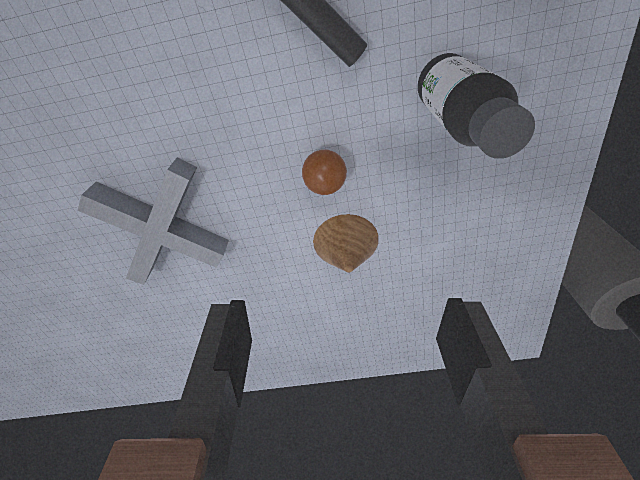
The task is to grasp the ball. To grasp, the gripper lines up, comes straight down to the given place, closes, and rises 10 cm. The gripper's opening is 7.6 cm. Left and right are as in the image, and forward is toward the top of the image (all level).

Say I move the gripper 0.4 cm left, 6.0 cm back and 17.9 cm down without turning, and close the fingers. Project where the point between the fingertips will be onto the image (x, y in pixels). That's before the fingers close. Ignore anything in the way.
[324, 210]

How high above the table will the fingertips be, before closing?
2.4 cm

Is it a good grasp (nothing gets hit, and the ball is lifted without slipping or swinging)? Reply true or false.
false

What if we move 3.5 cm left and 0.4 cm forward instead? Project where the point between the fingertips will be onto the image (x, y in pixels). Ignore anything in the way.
[255, 313]

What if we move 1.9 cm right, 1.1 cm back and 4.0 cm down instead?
[377, 272]

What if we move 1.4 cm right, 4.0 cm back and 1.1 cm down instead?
[367, 356]

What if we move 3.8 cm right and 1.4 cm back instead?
[433, 341]

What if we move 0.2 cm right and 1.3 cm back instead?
[348, 341]

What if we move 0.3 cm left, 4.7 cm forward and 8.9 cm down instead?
[331, 125]
